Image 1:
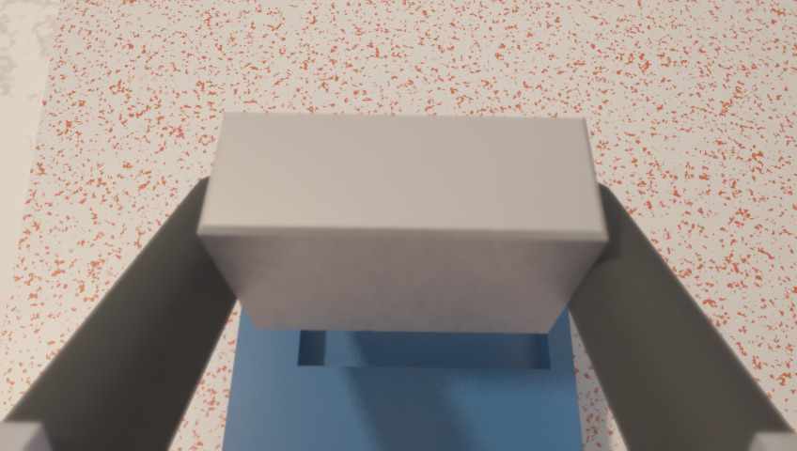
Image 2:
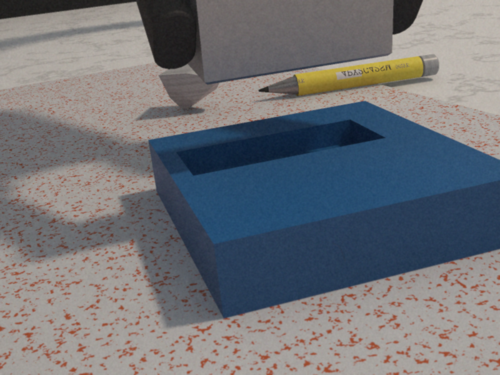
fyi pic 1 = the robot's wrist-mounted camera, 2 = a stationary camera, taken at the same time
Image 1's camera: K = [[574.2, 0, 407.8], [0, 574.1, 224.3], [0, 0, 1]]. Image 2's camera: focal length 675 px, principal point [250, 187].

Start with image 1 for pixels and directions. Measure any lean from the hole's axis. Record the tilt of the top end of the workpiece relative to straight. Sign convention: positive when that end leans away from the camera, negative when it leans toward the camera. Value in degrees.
6°
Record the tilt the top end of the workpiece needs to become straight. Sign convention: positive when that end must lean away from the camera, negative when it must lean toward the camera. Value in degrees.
-6°
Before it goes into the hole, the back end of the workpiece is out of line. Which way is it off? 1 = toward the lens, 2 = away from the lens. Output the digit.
2
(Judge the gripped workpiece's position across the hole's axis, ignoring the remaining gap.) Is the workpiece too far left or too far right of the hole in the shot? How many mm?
Left, 5.2 mm
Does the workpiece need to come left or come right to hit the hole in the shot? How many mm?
Right, 5.2 mm
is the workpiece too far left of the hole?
yes
